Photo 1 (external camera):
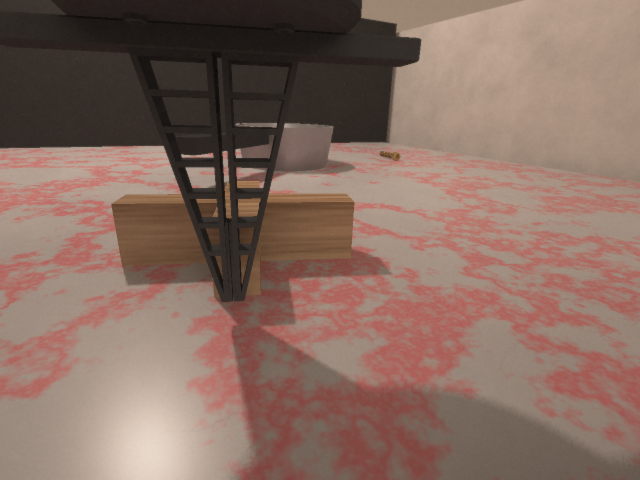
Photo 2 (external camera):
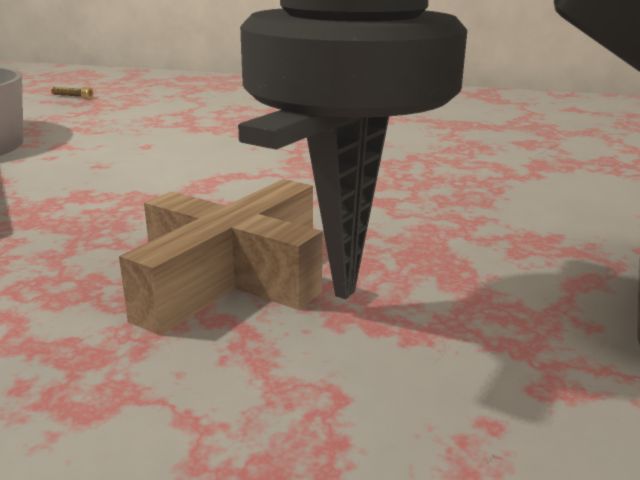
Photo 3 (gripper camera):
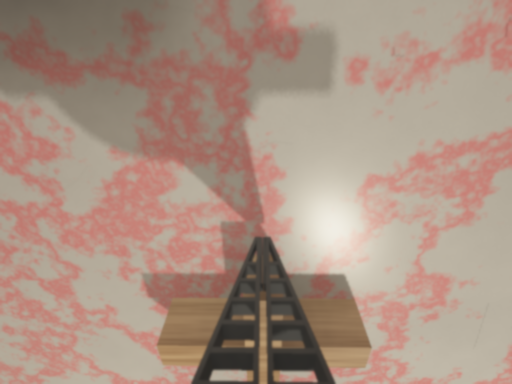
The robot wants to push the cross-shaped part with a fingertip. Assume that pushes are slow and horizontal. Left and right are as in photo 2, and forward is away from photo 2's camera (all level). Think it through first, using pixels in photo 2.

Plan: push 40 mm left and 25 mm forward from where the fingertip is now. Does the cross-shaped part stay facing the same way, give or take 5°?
Center of mass: (230, 246)
Path: (345, 294) to (253, 265)
The line of the push goes through the center of mass.
That leaves almost no lever to turn it.
Answer: Yes
